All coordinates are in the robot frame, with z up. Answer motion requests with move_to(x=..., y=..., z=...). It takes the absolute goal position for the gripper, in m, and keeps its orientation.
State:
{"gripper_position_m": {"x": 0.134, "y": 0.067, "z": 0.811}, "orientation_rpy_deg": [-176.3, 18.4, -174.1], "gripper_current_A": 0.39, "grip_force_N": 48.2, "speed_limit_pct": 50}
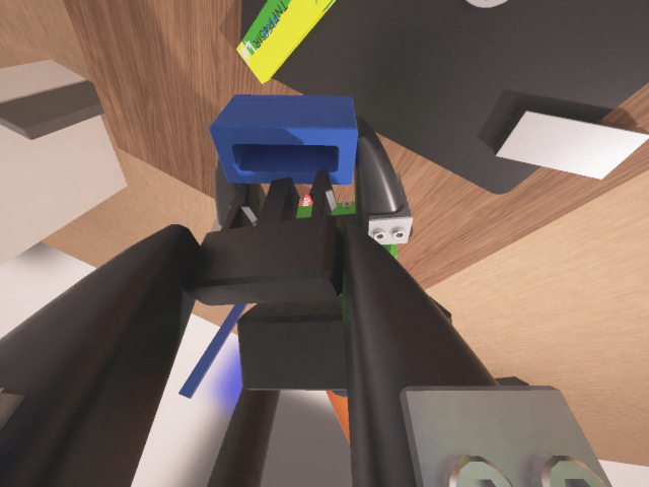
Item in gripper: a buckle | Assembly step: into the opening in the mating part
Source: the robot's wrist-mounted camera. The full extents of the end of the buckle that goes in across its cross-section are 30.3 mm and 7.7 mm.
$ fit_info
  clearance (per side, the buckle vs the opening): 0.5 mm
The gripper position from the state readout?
{"x": 0.134, "y": 0.067, "z": 0.811}
